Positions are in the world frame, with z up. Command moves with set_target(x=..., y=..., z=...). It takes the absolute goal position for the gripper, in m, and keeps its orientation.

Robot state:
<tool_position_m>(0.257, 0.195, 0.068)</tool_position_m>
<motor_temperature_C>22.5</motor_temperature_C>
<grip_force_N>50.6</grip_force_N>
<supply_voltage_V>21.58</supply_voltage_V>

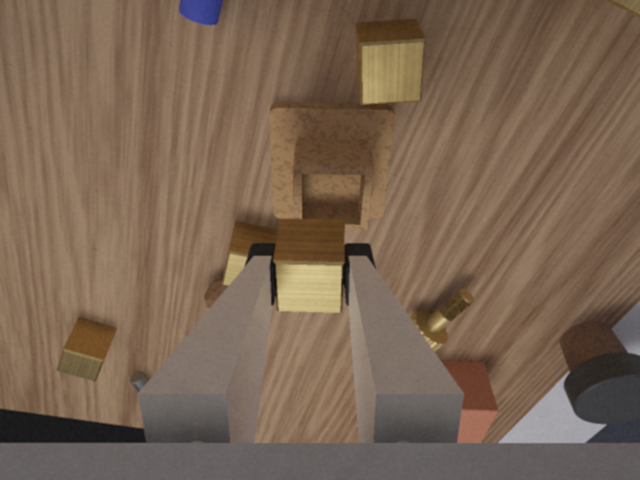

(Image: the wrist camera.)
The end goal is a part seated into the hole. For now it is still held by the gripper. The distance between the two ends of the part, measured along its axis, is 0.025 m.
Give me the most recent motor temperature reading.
22.5 C
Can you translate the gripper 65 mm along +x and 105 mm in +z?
set_target(x=0.322, y=0.195, z=0.173)
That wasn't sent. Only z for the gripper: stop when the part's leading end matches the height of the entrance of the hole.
set_target(x=0.257, y=0.195, z=0.038)
